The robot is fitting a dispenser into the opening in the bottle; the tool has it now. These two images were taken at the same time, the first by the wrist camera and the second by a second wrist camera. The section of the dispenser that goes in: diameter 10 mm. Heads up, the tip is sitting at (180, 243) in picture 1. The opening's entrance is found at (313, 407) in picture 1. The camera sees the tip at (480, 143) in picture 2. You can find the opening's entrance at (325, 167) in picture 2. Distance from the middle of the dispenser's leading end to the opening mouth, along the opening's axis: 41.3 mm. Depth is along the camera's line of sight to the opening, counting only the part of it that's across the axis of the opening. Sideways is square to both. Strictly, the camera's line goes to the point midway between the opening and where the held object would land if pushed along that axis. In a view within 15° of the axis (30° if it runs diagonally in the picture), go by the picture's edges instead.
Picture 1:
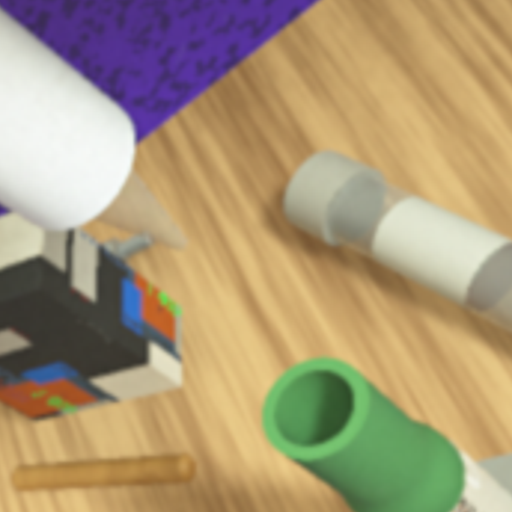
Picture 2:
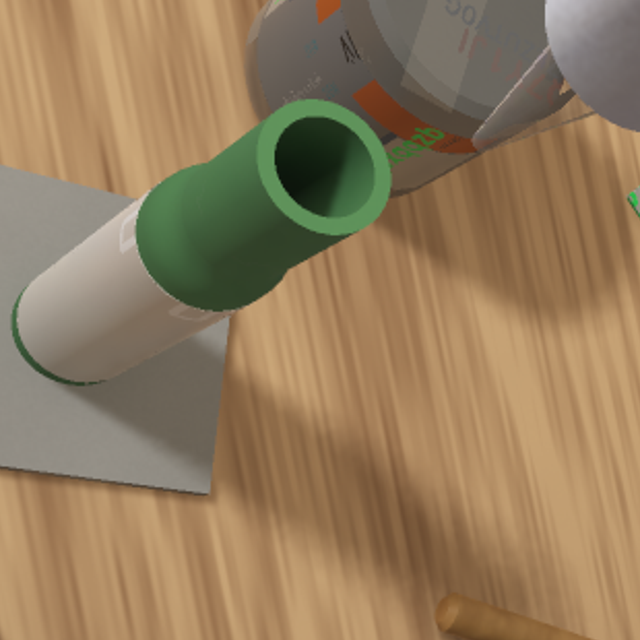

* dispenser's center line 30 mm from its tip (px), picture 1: (53, 151)
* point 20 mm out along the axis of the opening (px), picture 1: (255, 362)
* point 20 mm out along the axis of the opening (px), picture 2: (399, 119)
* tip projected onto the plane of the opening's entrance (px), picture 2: (313, 238)
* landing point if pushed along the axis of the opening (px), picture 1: (309, 354)

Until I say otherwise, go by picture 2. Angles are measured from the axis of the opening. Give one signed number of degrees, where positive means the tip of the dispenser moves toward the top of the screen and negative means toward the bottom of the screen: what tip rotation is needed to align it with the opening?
3

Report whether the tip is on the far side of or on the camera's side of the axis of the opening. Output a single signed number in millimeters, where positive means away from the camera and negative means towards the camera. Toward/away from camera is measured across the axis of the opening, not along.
-7.1

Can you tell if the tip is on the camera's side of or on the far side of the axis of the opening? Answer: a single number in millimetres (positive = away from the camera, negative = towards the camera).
-7.1

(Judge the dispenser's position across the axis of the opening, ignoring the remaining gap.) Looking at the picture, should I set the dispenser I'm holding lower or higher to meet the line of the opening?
higher

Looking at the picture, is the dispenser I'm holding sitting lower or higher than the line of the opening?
lower

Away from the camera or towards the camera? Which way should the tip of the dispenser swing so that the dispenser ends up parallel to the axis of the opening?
away

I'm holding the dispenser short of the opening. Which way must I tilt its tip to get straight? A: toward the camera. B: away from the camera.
B
